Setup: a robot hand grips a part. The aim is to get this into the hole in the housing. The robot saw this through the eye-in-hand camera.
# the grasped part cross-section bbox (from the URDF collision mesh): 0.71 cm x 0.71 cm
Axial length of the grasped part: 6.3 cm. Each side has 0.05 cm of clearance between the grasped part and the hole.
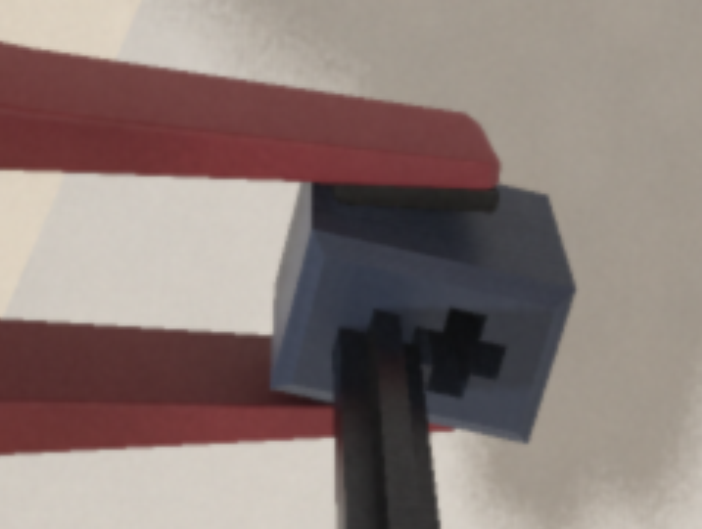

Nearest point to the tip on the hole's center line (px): [456, 354]
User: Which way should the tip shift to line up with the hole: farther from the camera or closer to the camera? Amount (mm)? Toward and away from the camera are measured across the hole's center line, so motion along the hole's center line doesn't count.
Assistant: 1 mm farther
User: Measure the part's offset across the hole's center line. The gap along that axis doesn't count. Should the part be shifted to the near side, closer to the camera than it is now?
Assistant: No
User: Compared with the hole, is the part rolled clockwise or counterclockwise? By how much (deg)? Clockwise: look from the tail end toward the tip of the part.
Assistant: 1° clockwise
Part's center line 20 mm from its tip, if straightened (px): [383, 456]
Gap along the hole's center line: 0 mm
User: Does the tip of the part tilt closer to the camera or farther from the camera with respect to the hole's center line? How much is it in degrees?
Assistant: 0°
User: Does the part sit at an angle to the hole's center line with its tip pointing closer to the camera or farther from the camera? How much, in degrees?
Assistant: 0°
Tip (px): [375, 348]
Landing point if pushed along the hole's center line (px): [375, 347]
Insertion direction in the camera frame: [-0.02, -0.37, 0.93]
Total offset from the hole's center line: 7 mm
